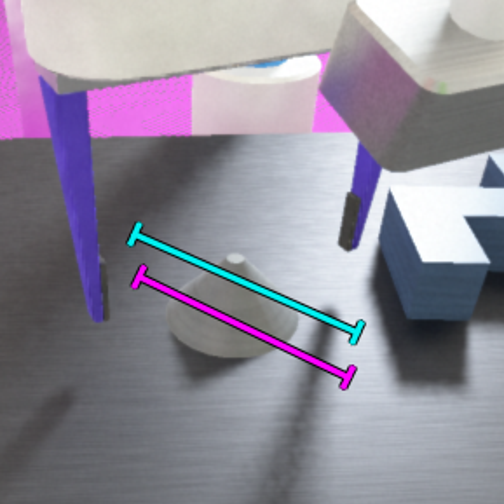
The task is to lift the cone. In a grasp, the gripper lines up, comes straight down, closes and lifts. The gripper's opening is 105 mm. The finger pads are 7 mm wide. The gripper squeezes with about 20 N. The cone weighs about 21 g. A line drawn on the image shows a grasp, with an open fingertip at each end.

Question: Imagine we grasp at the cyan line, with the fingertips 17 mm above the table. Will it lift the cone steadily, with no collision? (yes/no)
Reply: no
